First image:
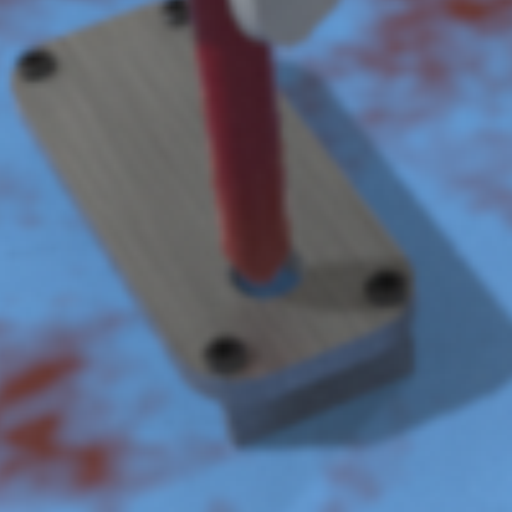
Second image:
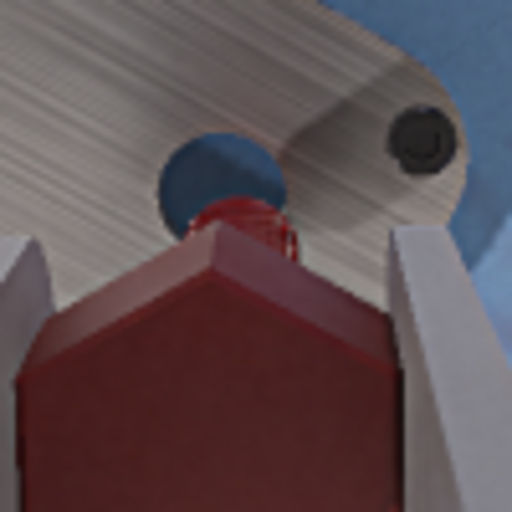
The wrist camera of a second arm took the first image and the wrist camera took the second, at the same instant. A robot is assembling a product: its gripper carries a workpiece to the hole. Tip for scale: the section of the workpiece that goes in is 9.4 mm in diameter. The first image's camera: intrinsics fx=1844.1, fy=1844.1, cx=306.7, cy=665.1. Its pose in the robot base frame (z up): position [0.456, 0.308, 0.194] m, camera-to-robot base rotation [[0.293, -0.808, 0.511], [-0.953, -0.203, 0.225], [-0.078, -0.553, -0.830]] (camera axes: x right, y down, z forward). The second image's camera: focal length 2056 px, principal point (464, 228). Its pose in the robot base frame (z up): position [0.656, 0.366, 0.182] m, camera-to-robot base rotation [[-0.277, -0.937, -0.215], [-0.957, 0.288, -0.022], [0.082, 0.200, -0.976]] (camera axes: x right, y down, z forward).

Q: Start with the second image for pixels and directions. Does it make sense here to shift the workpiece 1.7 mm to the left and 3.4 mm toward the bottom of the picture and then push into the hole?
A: No. That move goes the wrong way. Shift the workpiece 1.7 mm to the left and 3.4 mm toward the top of the picture. Then slide it straight in.
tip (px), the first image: (261, 276)
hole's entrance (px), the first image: (266, 270)
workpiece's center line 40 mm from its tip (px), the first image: (231, 23)
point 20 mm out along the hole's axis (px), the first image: (251, 156)
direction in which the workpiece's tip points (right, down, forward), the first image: [0.07, 0.57, 0.82]
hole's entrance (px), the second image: (221, 195)
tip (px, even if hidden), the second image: (242, 242)
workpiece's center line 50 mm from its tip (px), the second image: (222, 404)
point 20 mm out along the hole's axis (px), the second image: (212, 246)
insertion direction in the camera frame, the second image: [-0.08, -0.20, 0.98]
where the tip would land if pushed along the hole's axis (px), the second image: (243, 235)
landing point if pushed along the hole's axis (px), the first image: (263, 290)
